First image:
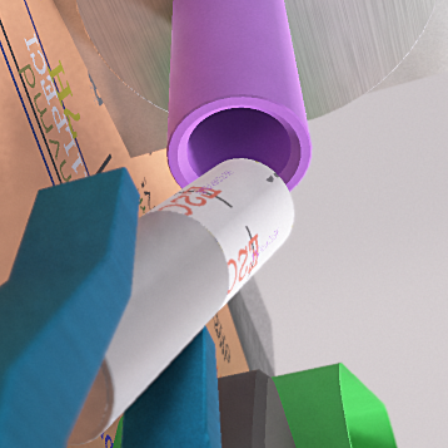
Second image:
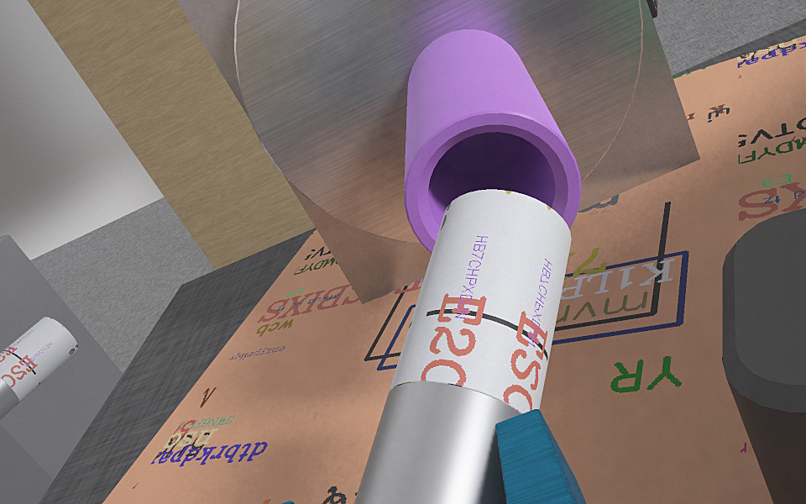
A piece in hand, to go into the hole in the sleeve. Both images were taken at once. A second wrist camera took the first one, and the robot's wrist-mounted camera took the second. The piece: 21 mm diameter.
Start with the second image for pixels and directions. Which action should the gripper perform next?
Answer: Swing the piece's back end 22 degrees right and 25 degrees to the near side, pivoting on its tip. Shift the piece 1.0 mm left. Then guide it straight in.
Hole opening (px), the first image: (239, 156)
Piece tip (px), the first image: (246, 206)
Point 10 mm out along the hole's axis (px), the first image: (241, 185)
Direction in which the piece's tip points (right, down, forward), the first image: [0.43, -0.26, 0.86]
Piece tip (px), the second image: (506, 229)
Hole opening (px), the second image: (492, 197)
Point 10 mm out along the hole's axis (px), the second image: (497, 220)
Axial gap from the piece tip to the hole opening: 15.7 mm
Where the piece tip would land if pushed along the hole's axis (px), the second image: (497, 192)
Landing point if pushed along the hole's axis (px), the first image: (242, 159)
